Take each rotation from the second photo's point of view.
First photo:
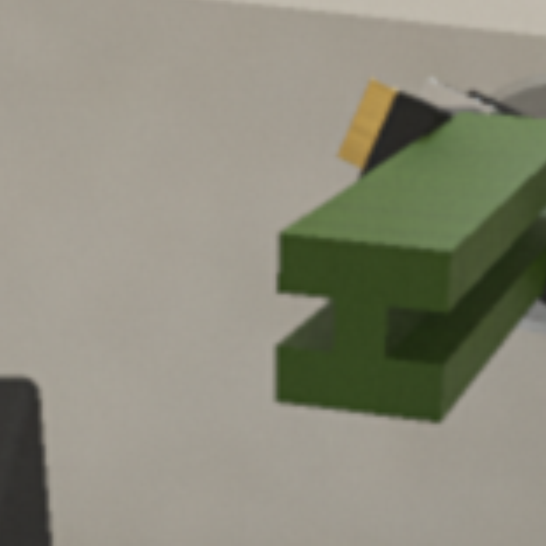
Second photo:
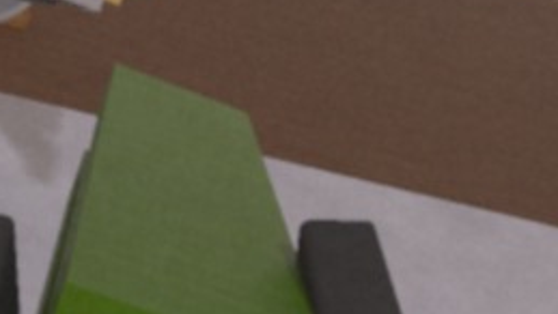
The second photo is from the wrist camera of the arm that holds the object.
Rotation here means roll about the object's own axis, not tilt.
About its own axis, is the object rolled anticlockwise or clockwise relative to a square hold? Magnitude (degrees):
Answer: clockwise, 20°
